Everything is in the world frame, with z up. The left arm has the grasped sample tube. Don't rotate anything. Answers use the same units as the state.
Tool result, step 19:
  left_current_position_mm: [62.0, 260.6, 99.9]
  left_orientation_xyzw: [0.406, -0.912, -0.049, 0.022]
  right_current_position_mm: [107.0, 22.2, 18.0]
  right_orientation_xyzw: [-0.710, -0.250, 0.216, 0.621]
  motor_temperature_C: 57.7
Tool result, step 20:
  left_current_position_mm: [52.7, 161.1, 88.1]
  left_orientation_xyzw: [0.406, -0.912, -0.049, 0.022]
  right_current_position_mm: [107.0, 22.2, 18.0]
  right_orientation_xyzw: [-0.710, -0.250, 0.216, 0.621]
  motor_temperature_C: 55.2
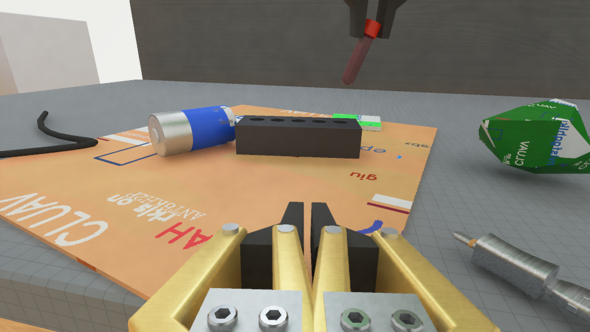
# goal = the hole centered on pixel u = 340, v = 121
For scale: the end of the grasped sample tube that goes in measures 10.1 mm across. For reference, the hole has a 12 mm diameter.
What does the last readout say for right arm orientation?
[-0.710, -0.250, 0.216, 0.621]
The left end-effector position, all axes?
[52.7, 161.1, 88.1]
